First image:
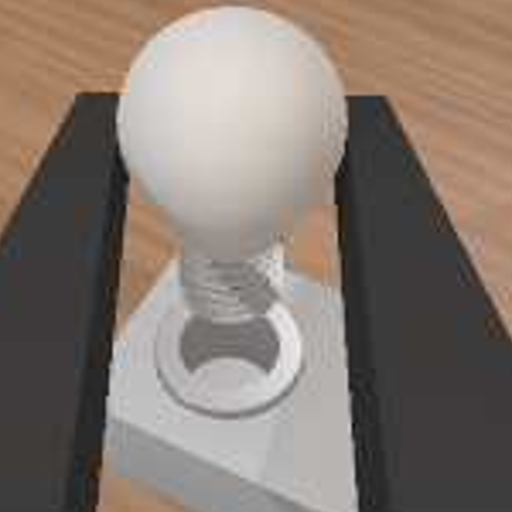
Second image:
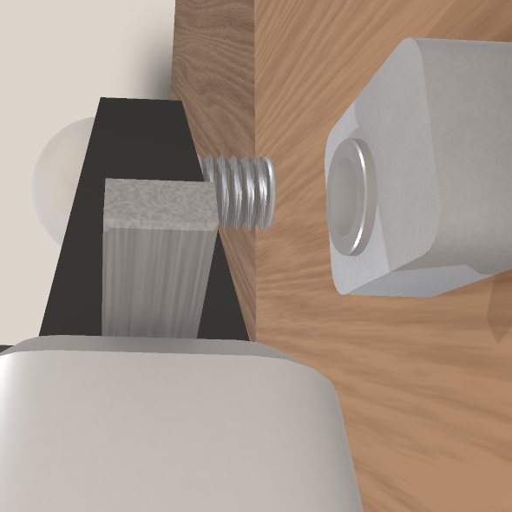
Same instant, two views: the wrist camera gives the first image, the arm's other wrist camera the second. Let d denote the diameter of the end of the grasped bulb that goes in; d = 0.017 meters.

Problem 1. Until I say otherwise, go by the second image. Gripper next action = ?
It's lined up and straight, so push it straight in.
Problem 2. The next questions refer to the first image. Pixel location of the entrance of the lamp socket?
(229, 344)
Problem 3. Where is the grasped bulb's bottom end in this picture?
(230, 285)
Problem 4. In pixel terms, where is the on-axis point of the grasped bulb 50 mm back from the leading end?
(233, 47)
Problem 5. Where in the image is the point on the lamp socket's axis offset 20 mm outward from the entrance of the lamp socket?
(230, 273)
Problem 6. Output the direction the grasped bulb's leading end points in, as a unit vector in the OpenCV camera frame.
[-0.01, 0.71, 0.70]
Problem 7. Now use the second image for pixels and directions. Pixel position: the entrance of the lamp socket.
(343, 196)
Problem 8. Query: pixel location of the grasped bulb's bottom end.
(268, 193)
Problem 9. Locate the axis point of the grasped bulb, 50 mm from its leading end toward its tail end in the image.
(43, 185)
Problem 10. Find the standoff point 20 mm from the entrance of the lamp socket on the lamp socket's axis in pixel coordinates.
(254, 193)
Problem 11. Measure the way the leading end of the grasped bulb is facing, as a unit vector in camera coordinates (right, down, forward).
[1.00, 0.04, 0.03]
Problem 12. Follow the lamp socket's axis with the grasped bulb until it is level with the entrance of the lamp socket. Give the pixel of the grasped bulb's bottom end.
(343, 196)
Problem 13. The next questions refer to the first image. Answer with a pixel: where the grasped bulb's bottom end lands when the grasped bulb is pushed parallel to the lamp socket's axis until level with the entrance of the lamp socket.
(229, 345)
